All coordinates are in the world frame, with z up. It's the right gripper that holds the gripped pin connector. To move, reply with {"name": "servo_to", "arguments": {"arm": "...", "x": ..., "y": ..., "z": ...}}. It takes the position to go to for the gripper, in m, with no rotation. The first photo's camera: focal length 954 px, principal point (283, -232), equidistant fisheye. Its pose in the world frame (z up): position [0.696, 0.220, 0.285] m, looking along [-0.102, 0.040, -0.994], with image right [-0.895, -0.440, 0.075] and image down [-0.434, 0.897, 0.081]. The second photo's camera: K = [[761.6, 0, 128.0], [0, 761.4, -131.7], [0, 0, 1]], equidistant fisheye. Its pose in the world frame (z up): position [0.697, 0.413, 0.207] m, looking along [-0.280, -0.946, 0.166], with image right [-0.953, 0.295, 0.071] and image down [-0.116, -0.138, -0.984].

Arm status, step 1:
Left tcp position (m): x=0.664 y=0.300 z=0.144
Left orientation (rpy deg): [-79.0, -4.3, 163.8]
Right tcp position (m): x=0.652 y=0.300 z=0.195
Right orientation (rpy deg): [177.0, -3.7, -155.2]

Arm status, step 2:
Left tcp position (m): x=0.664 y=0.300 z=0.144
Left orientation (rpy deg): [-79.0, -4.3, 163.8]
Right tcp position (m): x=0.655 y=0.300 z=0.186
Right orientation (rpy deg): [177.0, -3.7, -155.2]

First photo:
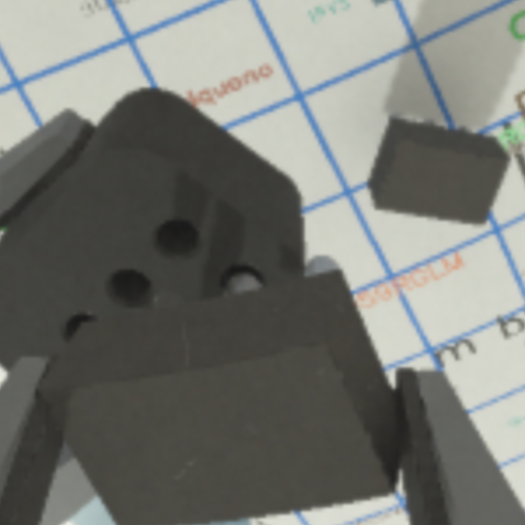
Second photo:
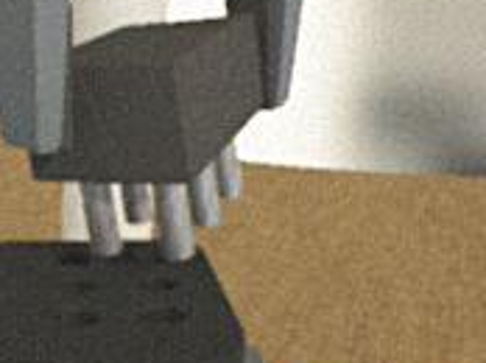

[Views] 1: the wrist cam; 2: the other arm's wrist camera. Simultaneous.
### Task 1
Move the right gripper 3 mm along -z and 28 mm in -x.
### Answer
{"name": "servo_to", "arguments": {"arm": "right", "x": 0.627, "y": 0.300, "z": 0.183}}
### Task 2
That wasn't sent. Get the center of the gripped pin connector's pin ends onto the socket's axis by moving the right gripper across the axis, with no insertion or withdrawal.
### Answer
{"name": "servo_to", "arguments": {"arm": "right", "x": 0.667, "y": 0.309, "z": 0.185}}
